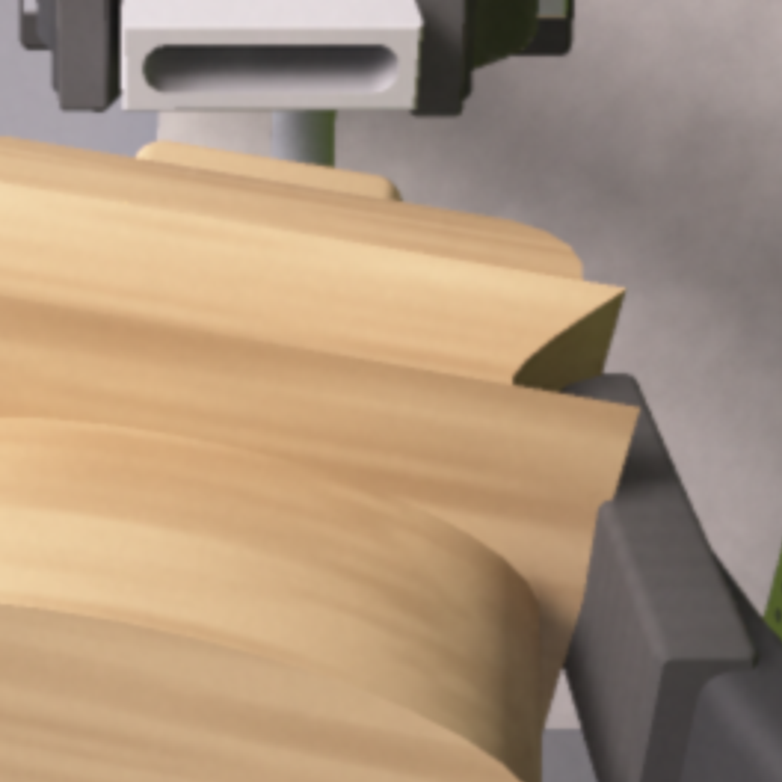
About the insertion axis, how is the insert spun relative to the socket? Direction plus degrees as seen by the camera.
CW 6°
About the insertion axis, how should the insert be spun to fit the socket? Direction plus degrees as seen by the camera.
CCW 6°
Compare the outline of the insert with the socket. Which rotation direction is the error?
Clockwise
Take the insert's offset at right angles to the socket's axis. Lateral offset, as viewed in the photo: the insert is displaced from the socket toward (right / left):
Left
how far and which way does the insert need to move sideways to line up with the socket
1.6 mm right
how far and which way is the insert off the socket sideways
1.6 mm left
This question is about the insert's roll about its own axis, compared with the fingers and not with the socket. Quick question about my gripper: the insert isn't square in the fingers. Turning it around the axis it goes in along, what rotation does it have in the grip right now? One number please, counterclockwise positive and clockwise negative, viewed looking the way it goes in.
-6°
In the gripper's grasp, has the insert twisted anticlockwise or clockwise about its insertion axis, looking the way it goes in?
Clockwise
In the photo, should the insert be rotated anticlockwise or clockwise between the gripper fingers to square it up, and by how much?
It should be rotated 6° anticlockwise between the fingers.
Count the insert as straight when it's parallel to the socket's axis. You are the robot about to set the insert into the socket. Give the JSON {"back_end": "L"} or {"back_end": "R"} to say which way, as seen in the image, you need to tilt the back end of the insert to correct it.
{"back_end": "R"}
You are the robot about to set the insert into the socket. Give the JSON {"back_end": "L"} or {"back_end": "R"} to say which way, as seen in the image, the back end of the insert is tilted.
{"back_end": "L"}
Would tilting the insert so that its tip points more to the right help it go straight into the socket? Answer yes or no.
no
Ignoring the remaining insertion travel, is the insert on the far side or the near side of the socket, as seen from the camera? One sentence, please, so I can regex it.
It is on the far side.
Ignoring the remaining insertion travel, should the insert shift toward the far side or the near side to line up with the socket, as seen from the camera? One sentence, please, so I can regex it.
It should shift toward the near side.
